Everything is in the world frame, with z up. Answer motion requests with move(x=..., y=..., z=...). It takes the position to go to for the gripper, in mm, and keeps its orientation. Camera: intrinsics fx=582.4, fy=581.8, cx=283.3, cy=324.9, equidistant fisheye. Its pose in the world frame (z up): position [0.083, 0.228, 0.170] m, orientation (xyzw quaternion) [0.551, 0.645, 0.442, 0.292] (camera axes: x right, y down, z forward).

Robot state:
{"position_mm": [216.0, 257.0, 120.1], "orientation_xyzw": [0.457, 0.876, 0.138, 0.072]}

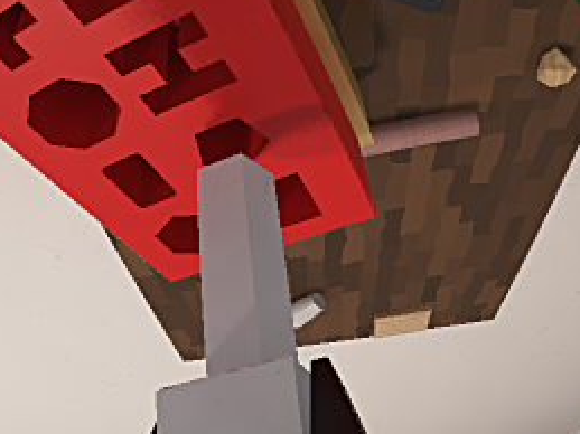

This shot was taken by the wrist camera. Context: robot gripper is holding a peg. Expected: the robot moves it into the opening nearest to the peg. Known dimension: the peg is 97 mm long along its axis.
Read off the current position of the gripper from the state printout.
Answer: [216.0, 257.0, 120.1]

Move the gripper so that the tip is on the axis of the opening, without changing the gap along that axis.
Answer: move(x=215.8, y=257.0, z=120.1)
